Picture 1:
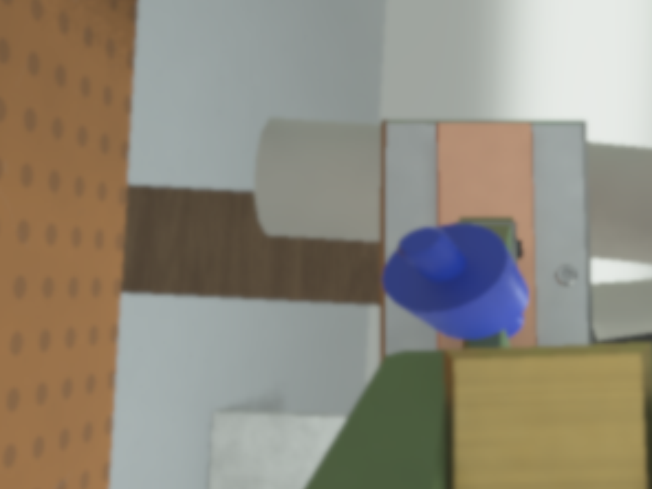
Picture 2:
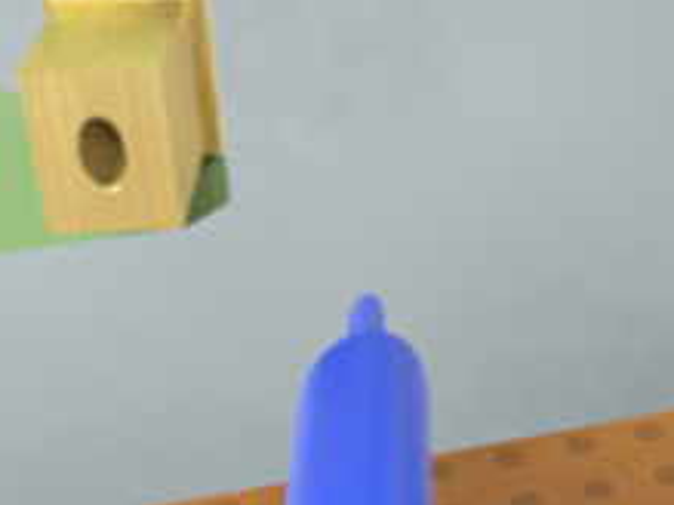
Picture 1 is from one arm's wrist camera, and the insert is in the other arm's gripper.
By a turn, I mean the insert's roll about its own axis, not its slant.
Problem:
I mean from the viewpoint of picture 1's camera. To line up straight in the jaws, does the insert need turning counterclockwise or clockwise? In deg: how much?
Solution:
Clockwise, 16°
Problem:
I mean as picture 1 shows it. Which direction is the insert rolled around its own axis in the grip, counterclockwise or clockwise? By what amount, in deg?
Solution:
Counterclockwise, 16°
